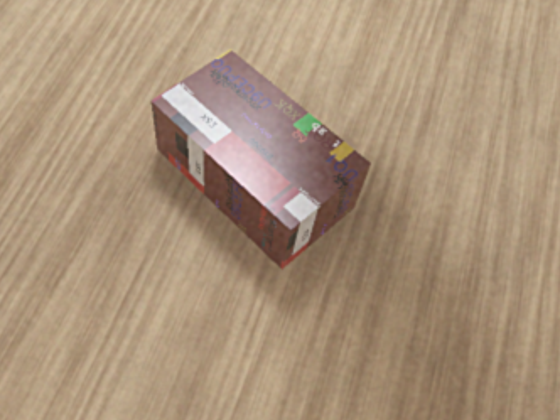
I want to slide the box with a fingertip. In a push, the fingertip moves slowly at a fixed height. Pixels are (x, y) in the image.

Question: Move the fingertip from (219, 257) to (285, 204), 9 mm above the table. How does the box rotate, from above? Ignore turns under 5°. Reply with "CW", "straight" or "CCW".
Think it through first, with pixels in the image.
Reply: In the image, it goes mostly right.
The center of mass is at (255, 155). Projected to the push's height, it's at (253, 169).
The push's line passes below the center of mass.
Pushing right, below the center of mass, turns it counterclockwise.
Answer: CCW
